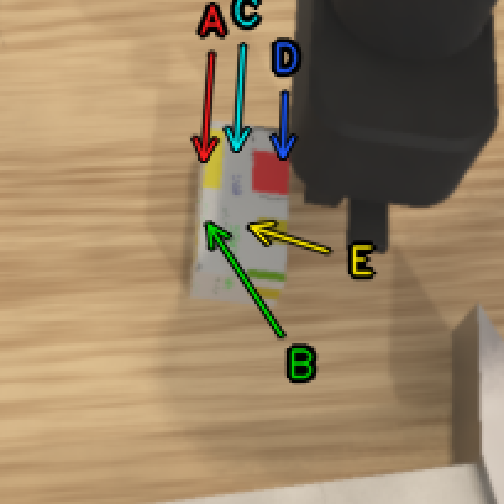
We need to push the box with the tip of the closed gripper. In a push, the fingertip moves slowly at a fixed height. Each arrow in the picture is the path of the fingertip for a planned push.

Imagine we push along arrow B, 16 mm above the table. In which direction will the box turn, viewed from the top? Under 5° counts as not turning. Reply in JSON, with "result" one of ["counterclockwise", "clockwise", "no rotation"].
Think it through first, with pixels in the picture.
The push goes from [281, 335] to [209, 225].
In the picture, it goes mostly up.
The center of mass is at [240, 212].
The push's line passes left of the center of mass.
Pushing up, left of the center of mass, turns it clockwise.
Answer: {"result": "clockwise"}
